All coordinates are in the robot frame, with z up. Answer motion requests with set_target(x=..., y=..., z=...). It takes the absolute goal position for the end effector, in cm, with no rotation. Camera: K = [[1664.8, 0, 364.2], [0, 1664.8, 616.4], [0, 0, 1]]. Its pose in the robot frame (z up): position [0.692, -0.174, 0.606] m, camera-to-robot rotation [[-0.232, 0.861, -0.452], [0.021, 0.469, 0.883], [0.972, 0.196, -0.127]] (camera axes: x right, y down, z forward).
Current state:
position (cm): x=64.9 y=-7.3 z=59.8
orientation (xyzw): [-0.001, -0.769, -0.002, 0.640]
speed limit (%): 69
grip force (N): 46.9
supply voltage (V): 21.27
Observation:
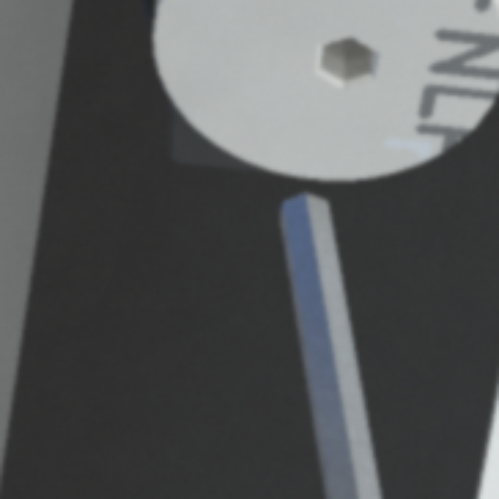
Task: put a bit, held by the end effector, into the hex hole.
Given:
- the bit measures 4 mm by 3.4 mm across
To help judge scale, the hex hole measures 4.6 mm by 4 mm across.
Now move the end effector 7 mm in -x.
set_target(x=64.2, y=-7.3, z=59.8)
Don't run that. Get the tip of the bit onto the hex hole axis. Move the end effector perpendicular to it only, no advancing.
set_target(x=64.8, y=-7.7, z=60.1)
